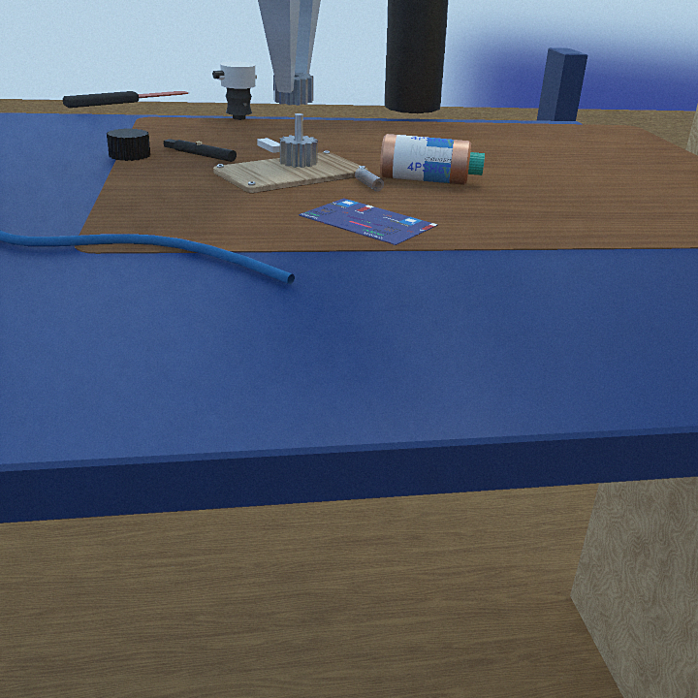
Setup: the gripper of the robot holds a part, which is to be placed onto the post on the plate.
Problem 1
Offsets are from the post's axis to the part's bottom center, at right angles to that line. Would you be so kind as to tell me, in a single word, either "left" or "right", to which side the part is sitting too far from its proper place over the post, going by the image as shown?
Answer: left
